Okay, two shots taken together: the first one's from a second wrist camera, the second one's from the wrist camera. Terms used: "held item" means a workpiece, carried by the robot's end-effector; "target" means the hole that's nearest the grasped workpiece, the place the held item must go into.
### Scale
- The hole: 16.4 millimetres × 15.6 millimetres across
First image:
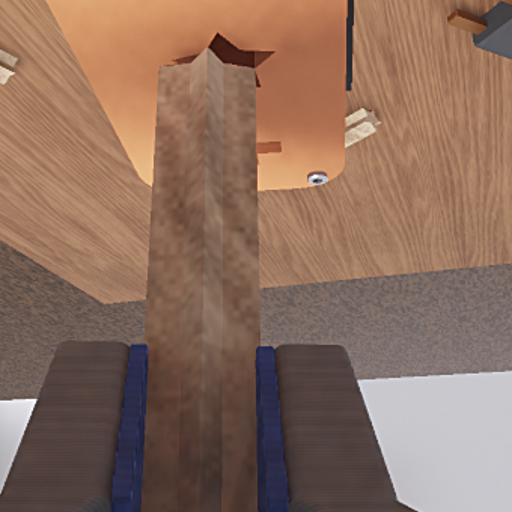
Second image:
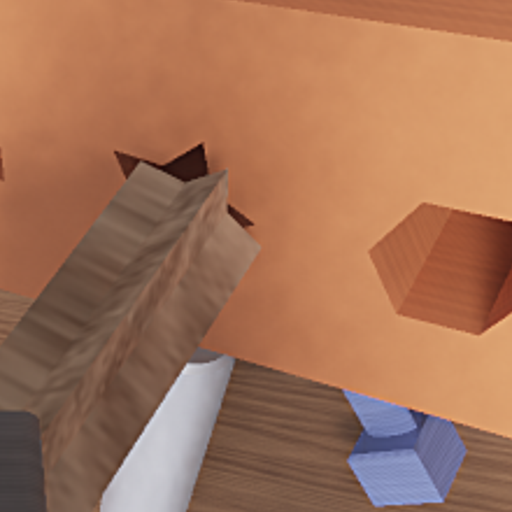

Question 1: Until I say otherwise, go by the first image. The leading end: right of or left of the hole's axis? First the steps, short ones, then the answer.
Leading end at (206, 73), hole at (225, 65)
Gap along the axis ≈ 3.6 mm
Pushed straight in, it lands at (207, 54)
Its miss has a component of 18.1 px left
Scale that way ≈ 6.39 px/mm
Offset = 18.1 / 6.39 = 2.8 mm
Answer: Left
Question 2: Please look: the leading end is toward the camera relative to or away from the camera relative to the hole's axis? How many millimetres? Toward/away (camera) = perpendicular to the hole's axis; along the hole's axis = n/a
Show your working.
The first image: leading end at (206, 73), hole at (225, 65)
The second image: leading end at (192, 215), hole at (175, 205)
Let g be the gap along the axis, d the offset away from the first image's camera, and s the offset to the right in the first image
s ≈ -2.8 mm
In the first image it looks 1.2 mm out along the axis: 0.82 g + 0.58 d + 0.01 s = 1.2
In the second image it looks 1.9 mm across the axis (right is positive): -0.95 d + 0.32 s = 1.9
Solving: g = 3.6 mm, d = -2.9 mm
Answer: Toward, 2.9 mm
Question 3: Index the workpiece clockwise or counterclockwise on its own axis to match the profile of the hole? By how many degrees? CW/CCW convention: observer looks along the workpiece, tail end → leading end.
Counterclockwise, 10 deg
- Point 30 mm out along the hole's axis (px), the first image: (224, 243)
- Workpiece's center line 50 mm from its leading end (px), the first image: (201, 415)
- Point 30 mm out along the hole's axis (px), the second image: (35, 400)
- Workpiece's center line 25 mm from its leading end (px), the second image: (74, 383)
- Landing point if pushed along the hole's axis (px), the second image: (207, 194)
